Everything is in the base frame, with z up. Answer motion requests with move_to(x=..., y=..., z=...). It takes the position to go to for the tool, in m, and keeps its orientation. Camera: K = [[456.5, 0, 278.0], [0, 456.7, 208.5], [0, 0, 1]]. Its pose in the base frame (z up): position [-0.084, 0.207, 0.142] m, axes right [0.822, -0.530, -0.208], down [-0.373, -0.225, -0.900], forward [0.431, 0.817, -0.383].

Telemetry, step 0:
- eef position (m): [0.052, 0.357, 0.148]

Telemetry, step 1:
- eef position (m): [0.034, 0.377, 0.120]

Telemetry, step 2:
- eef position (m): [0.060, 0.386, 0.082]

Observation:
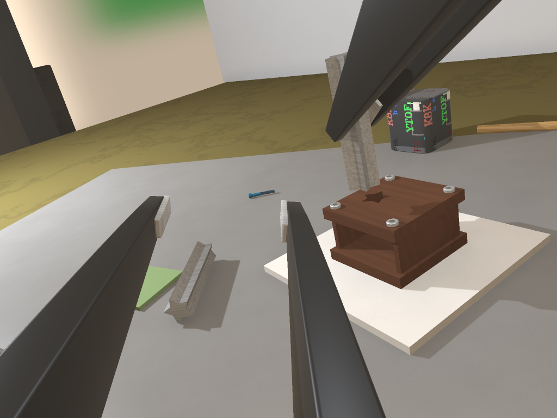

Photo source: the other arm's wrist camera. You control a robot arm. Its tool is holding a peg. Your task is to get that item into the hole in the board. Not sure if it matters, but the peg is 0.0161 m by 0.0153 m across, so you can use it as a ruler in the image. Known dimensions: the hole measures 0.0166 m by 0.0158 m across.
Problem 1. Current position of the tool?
[0.060, 0.386, 0.082]

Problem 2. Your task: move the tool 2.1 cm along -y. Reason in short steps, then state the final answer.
Now at [0.060, 0.386, 0.082]
Move by [0.000, -0.021, 0.000]
x: 0.060 + 0.000 = 0.060
y: 0.386 - 0.021 = 0.365
z: 0.082 + 0.000 = 0.082
=> move_to(x=0.060, y=0.365, z=0.082)
